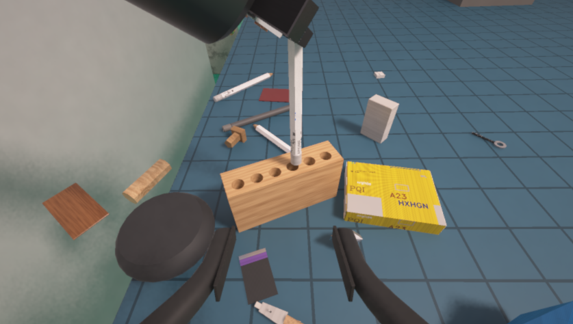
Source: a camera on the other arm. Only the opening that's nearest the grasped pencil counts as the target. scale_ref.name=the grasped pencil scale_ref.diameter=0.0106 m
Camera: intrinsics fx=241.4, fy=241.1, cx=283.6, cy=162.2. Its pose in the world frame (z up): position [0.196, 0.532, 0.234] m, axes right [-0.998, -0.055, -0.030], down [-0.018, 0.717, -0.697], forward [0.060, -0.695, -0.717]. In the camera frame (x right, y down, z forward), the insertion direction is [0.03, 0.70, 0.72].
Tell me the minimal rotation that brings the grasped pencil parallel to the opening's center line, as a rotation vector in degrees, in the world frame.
[-1, -1, 0]
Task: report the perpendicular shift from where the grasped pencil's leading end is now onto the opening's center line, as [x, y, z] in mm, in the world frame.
[3.4, 1.2, 0.0]
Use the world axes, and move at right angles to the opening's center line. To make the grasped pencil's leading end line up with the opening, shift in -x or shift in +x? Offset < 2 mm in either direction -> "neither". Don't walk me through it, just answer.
+x
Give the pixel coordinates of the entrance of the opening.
[292, 166]
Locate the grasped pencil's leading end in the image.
[296, 162]
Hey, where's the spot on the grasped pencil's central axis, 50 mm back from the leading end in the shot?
[295, 119]
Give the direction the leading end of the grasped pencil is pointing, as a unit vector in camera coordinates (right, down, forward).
[0.04, 0.71, 0.70]
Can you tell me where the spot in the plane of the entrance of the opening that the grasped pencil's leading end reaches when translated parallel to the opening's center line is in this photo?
[296, 165]
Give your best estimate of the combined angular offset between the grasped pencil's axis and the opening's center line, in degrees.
1°
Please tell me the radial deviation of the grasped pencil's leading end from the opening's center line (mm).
3.6 mm
